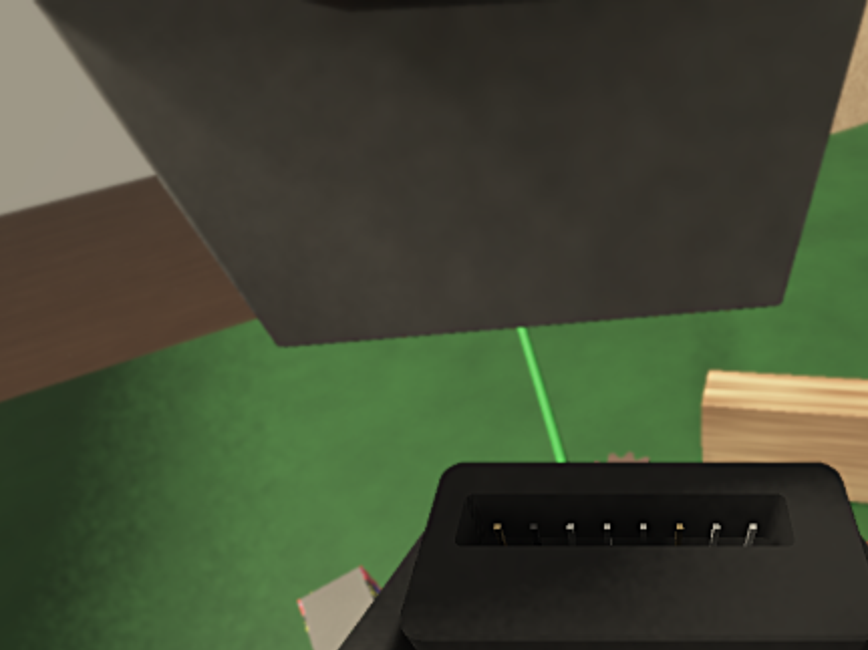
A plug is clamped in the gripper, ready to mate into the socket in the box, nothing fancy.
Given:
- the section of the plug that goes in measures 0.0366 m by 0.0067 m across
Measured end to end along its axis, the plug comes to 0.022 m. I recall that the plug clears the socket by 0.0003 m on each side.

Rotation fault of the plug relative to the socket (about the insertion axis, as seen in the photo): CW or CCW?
CCW

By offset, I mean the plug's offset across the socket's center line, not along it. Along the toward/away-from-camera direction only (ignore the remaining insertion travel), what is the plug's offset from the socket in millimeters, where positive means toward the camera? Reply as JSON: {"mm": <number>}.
{"mm": -1.2}

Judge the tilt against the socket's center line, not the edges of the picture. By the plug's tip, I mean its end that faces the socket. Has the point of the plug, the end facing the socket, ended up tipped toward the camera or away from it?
Away from it

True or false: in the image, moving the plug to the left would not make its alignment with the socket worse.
False

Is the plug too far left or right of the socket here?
left
